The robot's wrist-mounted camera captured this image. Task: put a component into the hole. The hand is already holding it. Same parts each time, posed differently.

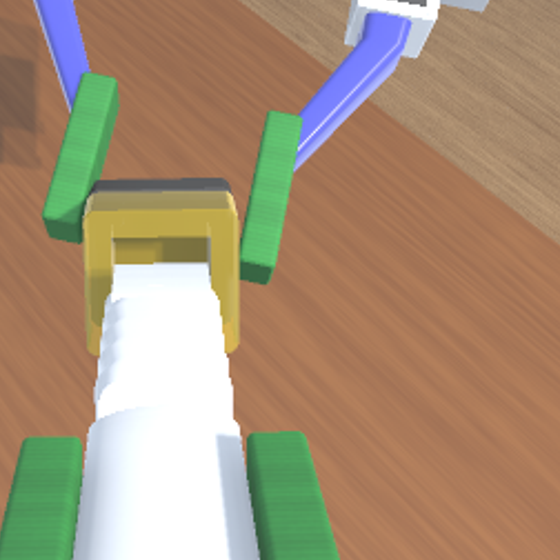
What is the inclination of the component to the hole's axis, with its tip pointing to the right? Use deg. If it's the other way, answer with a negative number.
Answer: 0

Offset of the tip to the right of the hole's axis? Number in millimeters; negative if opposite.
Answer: 0

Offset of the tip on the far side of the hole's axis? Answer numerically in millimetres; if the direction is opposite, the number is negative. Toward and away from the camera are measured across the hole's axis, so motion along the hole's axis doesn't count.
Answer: 0

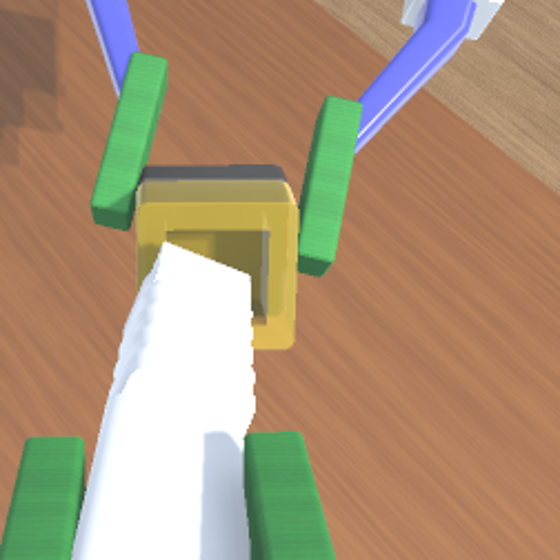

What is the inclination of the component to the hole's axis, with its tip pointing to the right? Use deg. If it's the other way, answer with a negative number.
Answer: 4

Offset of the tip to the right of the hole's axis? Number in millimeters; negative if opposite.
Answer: -5

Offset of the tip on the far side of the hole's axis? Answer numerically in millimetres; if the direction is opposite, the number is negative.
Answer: 2

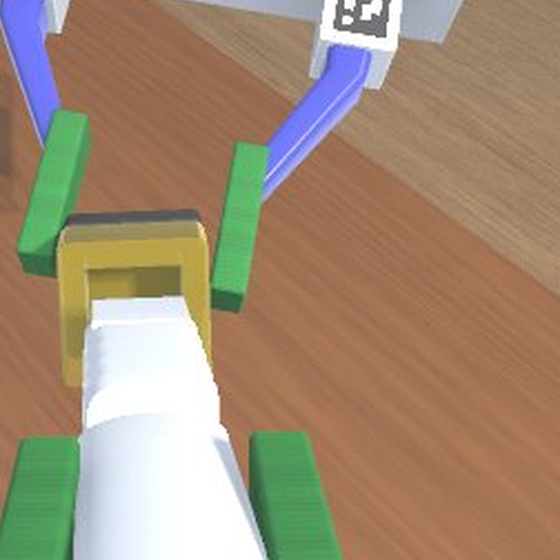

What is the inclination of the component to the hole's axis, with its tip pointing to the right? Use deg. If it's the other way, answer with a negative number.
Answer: -2

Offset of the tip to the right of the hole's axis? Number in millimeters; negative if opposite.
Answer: 1

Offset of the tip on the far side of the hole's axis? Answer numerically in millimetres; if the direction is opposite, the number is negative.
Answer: 0

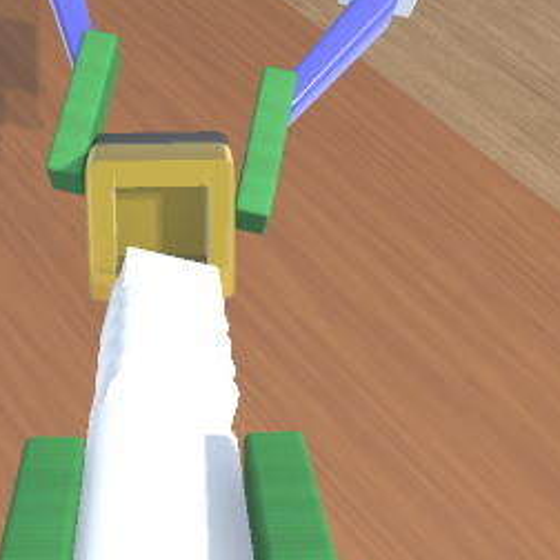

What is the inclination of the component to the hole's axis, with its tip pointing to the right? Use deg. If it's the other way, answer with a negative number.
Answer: 0

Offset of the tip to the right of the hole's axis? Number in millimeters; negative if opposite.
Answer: 0

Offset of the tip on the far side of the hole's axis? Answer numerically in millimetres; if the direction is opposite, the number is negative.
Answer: 5

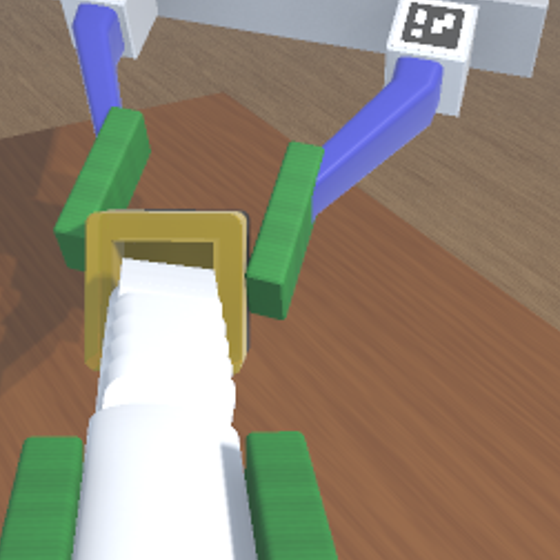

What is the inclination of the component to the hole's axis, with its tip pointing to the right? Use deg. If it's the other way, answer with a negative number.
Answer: -9

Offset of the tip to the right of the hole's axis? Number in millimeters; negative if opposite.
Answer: 1

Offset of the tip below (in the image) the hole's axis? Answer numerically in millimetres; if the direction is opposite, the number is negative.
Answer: 2

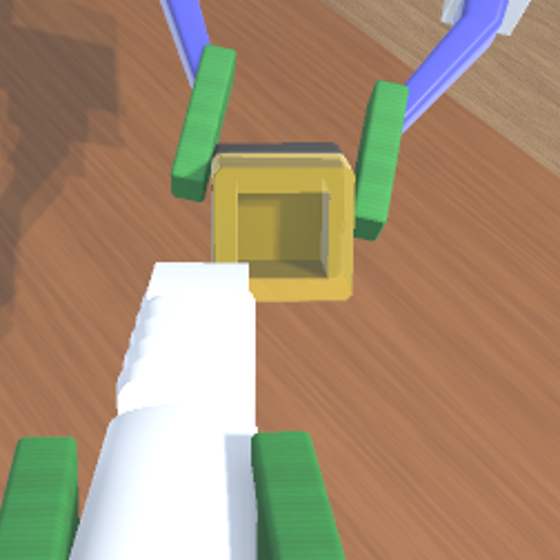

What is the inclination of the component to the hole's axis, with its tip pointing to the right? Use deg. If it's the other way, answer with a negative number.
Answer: 4

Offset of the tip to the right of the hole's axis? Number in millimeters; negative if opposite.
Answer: -17

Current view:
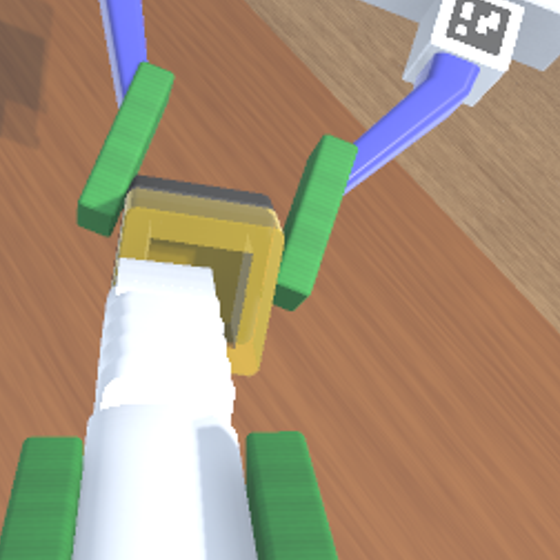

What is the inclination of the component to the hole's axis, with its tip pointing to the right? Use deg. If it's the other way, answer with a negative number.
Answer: 0

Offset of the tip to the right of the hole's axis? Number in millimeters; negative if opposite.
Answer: -6

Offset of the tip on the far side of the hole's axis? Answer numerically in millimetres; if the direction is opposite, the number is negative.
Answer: 1

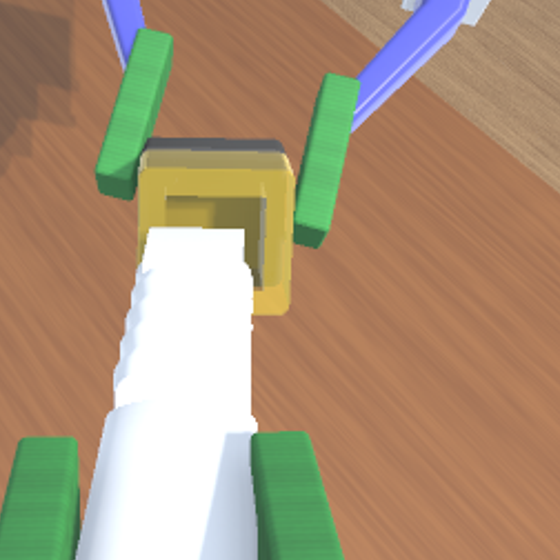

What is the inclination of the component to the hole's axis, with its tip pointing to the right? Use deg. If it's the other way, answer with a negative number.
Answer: 4

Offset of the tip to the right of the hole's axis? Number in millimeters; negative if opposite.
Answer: -4

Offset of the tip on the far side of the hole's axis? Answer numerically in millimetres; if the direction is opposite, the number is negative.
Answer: 0
